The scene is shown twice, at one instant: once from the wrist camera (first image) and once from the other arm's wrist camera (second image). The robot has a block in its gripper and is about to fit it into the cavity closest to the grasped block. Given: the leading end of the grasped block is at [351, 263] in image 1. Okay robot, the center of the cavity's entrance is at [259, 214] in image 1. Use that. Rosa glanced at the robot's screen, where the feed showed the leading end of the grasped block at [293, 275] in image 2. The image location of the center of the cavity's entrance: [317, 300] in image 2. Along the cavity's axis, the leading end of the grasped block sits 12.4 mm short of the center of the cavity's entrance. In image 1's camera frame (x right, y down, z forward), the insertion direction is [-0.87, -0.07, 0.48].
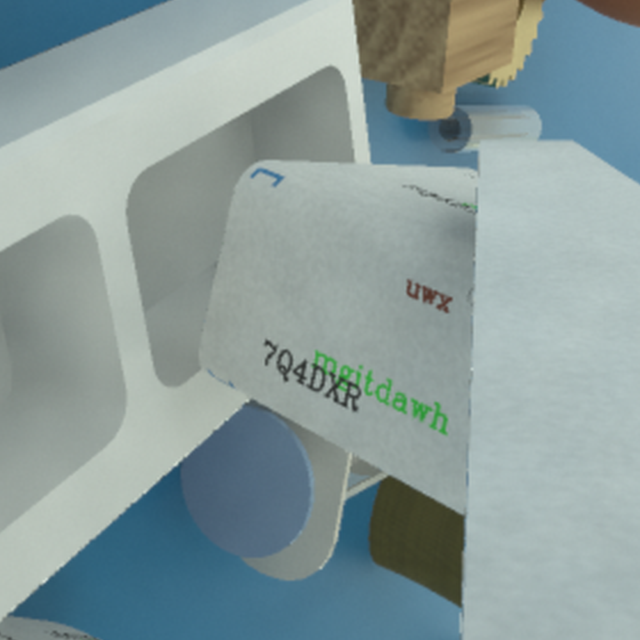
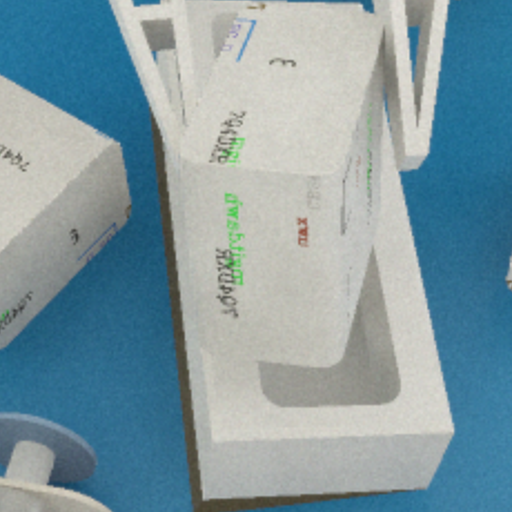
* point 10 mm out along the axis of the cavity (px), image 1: [320, 220]
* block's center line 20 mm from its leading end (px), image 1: [464, 312]
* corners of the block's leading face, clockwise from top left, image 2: [254, 191], [383, 205], [339, 371], [194, 353]
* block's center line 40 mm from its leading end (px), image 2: [288, 101]
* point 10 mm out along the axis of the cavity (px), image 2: [324, 271]
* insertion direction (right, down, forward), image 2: [-0.15, 0.45, 0.88]
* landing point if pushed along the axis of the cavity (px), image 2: [285, 311]
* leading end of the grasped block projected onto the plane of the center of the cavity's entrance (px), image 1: [277, 254]

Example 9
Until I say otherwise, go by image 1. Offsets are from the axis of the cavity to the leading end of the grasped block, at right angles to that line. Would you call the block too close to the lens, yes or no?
No

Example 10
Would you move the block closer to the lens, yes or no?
Yes

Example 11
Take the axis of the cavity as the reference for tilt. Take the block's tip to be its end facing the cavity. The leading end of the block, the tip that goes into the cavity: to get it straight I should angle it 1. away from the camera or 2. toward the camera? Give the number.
2

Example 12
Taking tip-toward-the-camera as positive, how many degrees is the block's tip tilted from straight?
-9 degrees

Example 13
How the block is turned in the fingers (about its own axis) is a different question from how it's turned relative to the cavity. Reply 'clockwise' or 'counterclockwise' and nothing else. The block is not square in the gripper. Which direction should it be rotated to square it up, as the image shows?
counterclockwise

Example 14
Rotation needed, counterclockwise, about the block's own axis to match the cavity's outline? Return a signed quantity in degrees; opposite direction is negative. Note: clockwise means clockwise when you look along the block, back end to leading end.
+20

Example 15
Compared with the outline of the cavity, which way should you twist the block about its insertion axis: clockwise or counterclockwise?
Twist it counterclockwise.

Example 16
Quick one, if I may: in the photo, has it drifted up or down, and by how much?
Down, 5 mm

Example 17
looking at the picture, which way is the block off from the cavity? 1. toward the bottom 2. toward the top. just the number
1

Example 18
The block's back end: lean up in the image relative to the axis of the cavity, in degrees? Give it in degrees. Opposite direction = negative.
-13

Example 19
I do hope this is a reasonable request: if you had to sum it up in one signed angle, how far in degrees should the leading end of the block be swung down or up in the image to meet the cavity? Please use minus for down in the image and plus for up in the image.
-13°

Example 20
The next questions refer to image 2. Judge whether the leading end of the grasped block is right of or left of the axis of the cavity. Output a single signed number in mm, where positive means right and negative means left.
-6
